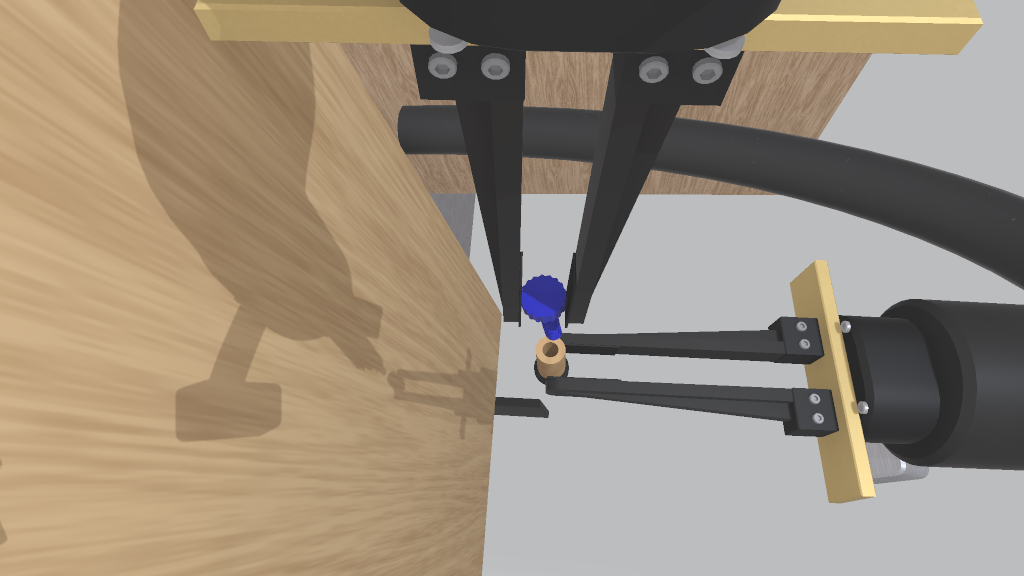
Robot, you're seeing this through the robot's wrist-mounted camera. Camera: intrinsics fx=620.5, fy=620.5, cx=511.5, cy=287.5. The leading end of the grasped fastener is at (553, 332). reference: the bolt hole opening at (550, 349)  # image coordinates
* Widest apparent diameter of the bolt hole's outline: 16 px
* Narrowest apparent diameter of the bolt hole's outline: 15 px
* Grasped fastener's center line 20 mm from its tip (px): (547, 311)
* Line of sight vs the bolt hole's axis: 19.3°
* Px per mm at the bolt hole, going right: 2.6
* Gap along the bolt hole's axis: 24 mm
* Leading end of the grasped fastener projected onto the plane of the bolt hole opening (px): (554, 355)
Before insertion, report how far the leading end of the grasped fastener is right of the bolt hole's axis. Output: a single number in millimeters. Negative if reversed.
1
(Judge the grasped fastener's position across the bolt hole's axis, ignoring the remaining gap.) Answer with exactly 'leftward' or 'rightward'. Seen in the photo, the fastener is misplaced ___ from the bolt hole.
rightward
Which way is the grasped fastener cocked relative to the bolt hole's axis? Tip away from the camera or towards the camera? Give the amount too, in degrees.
0.4° away
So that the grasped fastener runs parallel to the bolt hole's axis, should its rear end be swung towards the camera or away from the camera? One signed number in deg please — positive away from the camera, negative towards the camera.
0.4
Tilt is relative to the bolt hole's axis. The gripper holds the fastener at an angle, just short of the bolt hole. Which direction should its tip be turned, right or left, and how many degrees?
Left, 5.1 degrees
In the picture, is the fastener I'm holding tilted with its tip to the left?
No
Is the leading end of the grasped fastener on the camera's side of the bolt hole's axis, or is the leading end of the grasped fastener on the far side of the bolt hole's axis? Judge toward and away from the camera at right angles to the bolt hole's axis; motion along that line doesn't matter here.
Camera's side
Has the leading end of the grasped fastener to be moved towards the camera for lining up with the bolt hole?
No
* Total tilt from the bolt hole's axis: 5.1°
